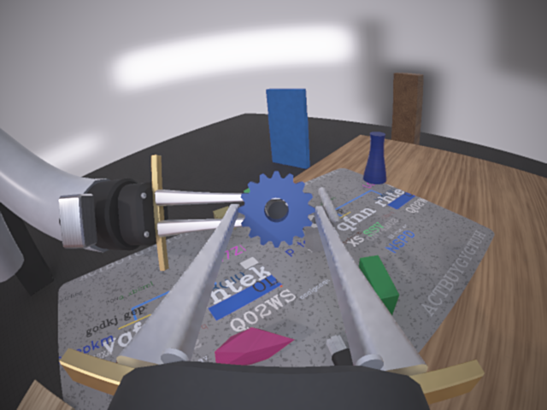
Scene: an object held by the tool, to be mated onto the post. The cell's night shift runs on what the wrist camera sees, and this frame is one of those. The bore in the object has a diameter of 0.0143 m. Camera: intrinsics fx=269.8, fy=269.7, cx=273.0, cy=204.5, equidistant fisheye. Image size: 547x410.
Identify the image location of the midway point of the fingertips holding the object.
(276, 209)
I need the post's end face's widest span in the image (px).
21
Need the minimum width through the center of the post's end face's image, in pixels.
21
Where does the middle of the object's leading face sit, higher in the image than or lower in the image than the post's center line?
higher
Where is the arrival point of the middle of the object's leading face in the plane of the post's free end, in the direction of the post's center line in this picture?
(276, 207)
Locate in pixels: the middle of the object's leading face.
(276, 207)
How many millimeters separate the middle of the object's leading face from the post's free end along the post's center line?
Can't tell exactly when looking along the axis: probably 0 to 15 mm. A side view would settle it.
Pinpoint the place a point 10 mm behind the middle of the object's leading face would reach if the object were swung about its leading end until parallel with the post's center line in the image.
(276, 208)
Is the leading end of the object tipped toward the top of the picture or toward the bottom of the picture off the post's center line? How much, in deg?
3° up
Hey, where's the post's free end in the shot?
(278, 211)
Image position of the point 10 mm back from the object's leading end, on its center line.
(276, 209)
